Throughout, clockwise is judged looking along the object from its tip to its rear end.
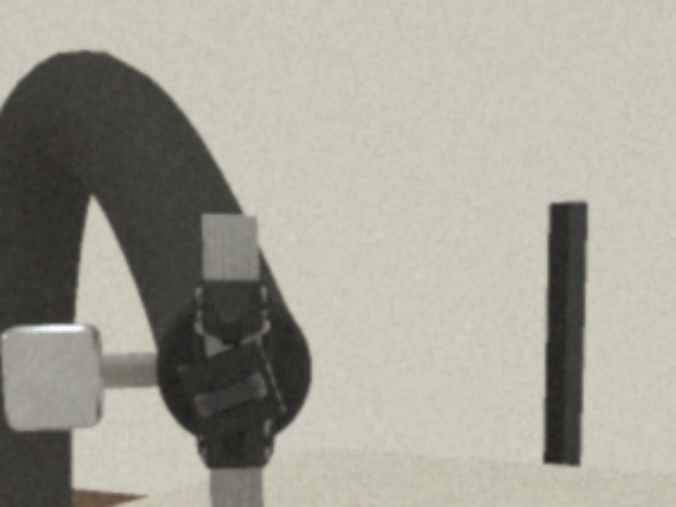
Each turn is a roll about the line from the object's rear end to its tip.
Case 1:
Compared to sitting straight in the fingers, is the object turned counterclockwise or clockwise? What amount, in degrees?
counterclockwise, 19 degrees

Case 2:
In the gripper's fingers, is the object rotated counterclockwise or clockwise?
counterclockwise
